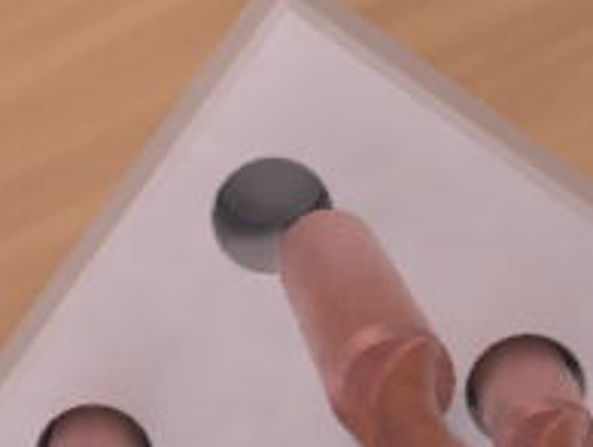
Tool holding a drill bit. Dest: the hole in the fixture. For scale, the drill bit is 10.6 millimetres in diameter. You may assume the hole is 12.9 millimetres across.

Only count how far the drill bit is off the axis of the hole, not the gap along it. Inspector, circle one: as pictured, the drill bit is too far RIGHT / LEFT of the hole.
Right

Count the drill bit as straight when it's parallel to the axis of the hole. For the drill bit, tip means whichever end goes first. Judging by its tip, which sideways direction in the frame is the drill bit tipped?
Left

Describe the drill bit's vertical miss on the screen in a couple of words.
Too far down

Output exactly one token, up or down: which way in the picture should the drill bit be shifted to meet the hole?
up

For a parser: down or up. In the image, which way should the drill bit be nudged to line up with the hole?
up
